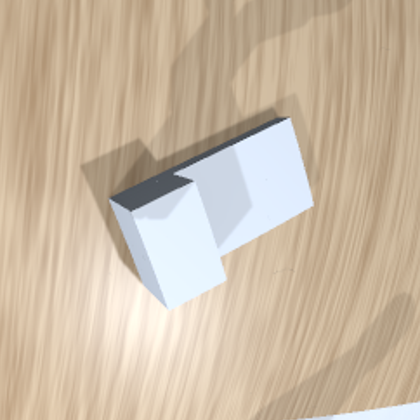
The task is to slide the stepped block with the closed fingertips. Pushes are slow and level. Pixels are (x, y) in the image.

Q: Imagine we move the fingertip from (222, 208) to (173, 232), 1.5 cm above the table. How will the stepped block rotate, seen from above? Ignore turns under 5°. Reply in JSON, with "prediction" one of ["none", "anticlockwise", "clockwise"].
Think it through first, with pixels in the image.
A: In the image, it goes mostly left.
The center of mass is at (202, 215).
The push's line passes through the center of mass.
Pushing left, through the center of mass, slides it with almost no turn.
Answer: {"prediction": "none"}
